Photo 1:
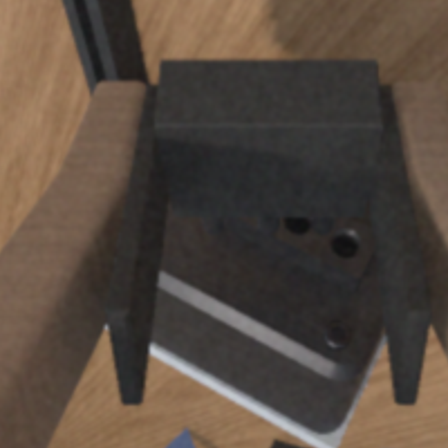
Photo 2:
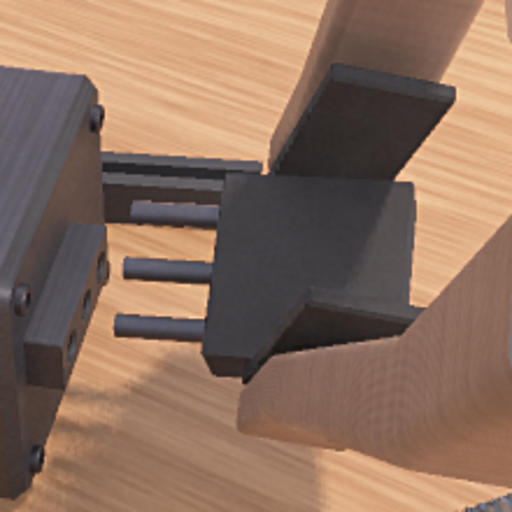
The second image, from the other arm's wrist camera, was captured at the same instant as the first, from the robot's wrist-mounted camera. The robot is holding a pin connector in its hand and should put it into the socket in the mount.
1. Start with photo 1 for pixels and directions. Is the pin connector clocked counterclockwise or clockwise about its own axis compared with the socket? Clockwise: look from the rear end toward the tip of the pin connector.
counterclockwise
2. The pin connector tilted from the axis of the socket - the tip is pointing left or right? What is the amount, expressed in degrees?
right, 2°
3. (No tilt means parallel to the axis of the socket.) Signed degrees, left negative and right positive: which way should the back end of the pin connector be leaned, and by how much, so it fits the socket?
+2°
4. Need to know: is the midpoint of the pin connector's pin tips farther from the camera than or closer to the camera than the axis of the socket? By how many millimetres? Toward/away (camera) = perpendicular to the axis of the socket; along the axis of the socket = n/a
closer, 4.0 mm
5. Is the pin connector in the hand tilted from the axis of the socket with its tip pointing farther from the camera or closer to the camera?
farther
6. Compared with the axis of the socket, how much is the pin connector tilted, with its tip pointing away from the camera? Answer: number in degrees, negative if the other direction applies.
5
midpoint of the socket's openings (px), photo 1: (298, 220)
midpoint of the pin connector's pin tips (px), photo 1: (268, 225)
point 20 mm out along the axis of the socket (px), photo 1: (309, 150)
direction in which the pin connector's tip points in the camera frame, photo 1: [0.00, 0.55, 0.83]
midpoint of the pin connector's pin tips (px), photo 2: (125, 268)
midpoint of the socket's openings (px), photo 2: (86, 305)
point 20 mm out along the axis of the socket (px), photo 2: (234, 326)
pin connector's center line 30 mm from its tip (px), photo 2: (352, 282)
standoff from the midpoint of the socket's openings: 4.8 mm
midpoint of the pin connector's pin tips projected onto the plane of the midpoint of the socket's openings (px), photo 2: (89, 263)
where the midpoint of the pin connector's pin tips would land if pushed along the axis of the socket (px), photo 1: (267, 240)
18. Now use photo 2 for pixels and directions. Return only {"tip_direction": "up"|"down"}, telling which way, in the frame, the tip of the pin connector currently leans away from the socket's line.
{"tip_direction": "down"}
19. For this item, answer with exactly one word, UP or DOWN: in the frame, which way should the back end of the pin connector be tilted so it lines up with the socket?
DOWN
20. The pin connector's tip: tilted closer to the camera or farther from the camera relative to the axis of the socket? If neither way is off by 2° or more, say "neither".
farther
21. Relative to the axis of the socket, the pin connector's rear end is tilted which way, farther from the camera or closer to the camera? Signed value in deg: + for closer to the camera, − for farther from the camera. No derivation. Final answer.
3
